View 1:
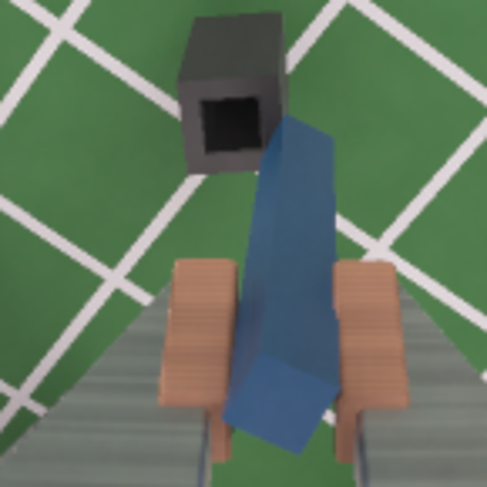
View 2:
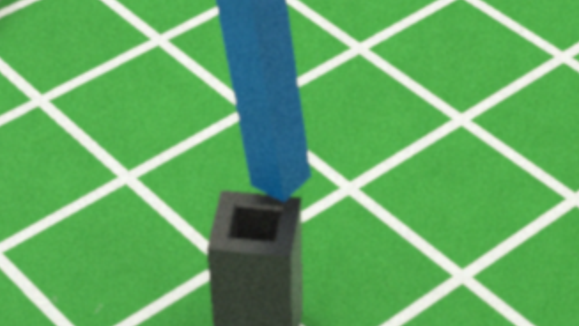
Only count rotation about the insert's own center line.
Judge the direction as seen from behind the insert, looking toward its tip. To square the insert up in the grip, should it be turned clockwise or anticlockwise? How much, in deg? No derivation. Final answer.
26.3 degrees anticlockwise
